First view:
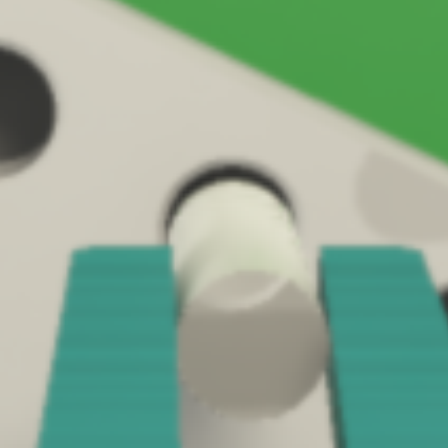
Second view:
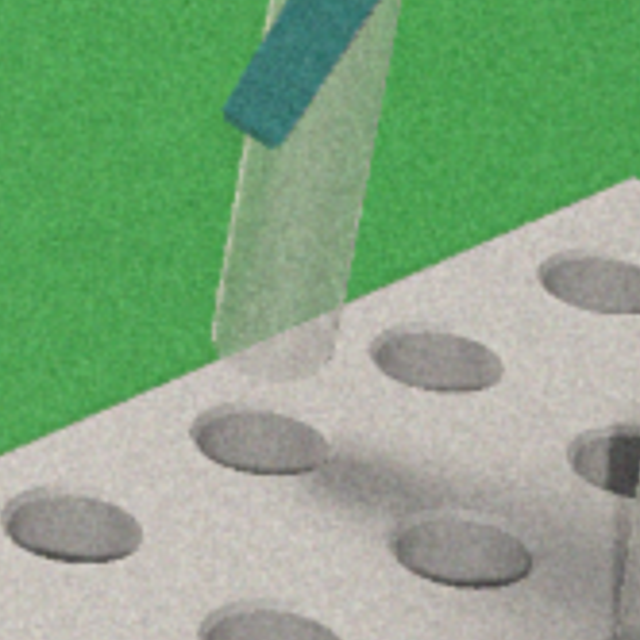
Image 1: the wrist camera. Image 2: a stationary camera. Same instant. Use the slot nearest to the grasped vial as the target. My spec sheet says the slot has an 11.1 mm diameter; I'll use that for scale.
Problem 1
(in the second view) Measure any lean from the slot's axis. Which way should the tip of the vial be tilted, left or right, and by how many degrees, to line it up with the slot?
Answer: Right, 3.6 degrees
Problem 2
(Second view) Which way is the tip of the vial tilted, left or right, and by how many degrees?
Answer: Left, 3.6 degrees
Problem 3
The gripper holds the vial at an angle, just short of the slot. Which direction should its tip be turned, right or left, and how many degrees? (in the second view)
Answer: Right, 3.6 degrees
